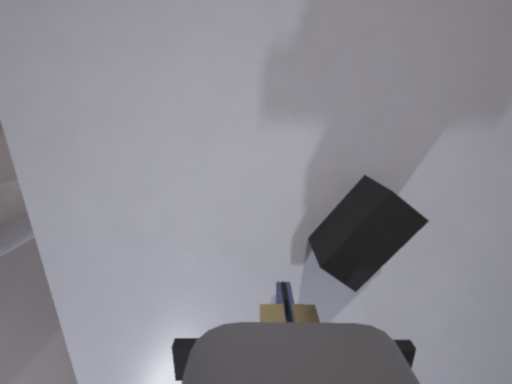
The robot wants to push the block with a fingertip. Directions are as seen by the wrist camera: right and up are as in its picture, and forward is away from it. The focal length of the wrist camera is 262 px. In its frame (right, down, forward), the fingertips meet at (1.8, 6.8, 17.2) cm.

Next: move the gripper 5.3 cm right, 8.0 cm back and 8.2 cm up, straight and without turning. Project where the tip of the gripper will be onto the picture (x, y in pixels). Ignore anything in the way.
(457, 150)

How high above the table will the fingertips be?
6.5 cm

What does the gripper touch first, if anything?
The block

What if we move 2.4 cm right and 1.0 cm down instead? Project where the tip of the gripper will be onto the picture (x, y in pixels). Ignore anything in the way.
(318, 310)
